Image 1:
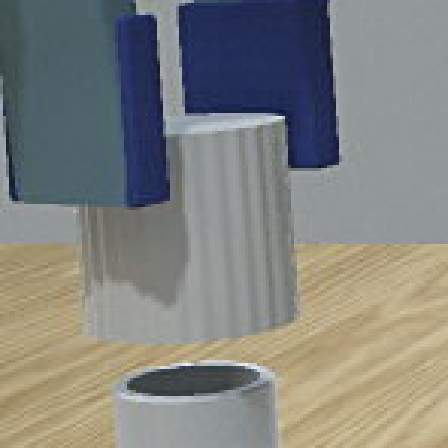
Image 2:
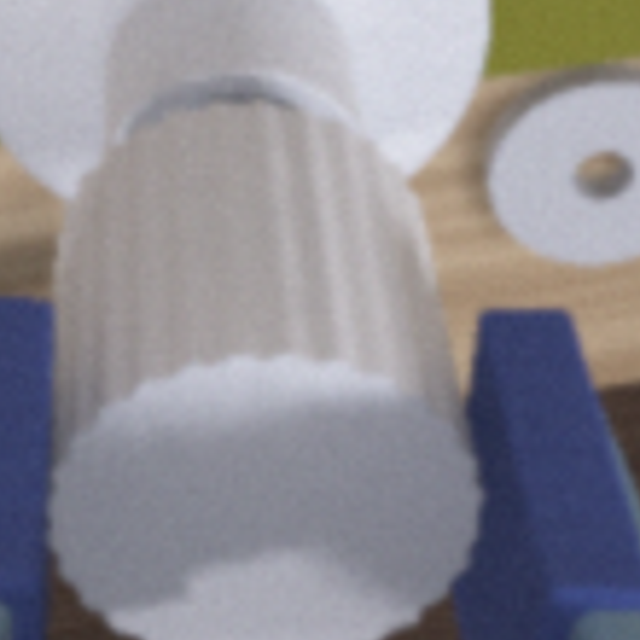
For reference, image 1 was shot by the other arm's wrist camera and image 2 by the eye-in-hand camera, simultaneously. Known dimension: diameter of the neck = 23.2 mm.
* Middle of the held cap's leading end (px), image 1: (191, 321)
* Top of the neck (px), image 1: (193, 379)
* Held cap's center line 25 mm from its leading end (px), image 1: (178, 143)
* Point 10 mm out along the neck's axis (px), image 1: (188, 308)
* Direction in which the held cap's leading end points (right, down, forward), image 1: [0.08, 1.00, -0.01]
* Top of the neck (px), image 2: (236, 180)
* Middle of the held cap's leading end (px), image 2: (241, 249)
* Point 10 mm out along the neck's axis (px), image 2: (243, 259)
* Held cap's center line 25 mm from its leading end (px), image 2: (261, 488)
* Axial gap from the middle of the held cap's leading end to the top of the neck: 8.2 mm
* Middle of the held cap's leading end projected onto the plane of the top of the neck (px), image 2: (236, 185)
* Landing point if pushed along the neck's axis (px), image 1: (196, 379)
